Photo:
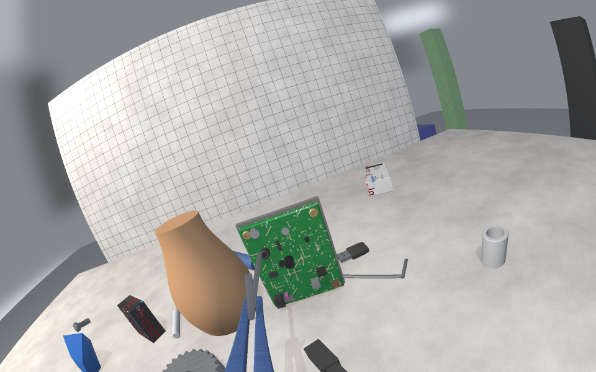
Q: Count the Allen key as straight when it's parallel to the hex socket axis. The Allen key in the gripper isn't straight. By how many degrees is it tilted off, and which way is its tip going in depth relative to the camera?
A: 3°, tip away from the camera
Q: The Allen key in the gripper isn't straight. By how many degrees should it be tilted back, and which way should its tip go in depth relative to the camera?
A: 3°, tip toward the camera
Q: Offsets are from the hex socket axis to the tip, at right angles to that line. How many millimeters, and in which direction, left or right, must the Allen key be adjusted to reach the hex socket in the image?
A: 4 mm, right
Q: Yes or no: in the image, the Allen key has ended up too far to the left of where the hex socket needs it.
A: Yes
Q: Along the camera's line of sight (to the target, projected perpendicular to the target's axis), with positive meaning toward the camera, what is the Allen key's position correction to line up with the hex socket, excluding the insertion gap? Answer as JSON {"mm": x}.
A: {"mm": -11}
